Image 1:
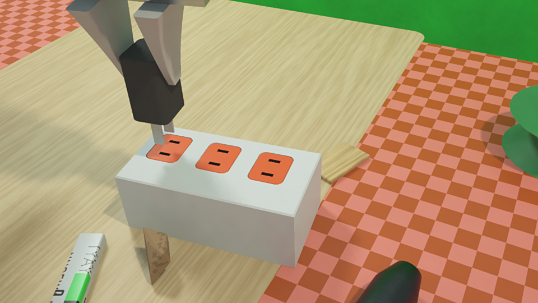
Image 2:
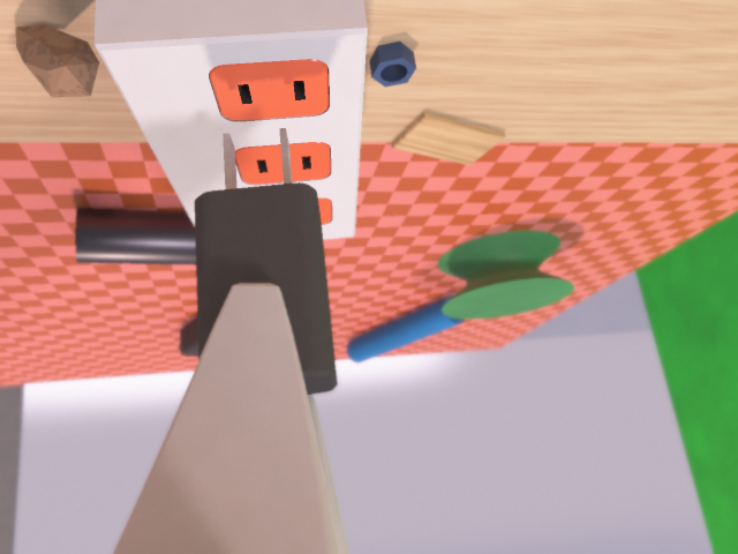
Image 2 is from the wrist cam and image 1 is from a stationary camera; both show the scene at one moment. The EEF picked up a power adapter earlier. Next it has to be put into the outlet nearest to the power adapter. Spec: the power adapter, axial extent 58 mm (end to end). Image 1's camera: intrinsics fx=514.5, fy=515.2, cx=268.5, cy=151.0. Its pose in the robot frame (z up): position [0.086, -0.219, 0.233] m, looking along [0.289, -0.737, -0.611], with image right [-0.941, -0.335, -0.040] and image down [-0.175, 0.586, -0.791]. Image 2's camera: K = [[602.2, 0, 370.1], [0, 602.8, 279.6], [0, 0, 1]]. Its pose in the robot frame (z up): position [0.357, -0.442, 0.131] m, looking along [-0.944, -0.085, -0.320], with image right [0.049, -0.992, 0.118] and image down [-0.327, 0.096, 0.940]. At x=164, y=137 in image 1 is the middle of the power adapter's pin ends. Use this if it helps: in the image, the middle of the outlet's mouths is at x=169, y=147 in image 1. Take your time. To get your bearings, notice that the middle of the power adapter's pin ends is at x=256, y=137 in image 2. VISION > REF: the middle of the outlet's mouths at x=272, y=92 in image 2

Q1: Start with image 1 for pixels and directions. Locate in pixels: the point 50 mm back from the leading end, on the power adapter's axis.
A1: x=149, y=63
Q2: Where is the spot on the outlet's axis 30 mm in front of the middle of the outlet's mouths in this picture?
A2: x=161, y=107
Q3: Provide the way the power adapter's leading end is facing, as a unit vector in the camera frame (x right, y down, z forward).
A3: [0.04, 0.79, 0.61]
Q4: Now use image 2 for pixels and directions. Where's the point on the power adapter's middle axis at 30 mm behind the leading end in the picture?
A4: x=264, y=258
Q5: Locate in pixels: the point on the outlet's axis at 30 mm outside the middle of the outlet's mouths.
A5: x=281, y=207
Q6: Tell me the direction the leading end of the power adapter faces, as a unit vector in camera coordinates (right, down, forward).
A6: [-0.12, -0.94, 0.32]
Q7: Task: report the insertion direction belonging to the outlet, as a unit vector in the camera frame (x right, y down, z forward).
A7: [-0.12, -0.94, 0.32]
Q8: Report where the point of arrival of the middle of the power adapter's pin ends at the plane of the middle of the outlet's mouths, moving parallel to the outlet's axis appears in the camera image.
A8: x=253, y=96
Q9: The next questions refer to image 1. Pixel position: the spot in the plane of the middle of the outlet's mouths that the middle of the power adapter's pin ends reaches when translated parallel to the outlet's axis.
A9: x=167, y=152
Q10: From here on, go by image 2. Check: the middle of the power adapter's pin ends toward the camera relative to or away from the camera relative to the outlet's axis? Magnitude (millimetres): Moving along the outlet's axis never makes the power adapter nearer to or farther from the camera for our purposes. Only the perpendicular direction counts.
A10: Away, 1 mm
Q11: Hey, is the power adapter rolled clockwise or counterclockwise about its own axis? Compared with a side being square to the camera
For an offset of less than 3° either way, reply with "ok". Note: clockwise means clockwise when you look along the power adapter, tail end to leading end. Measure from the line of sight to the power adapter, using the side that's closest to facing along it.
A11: Counterclockwise
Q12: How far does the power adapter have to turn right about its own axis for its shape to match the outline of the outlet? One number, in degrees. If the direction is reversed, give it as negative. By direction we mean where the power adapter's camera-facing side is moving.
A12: 2
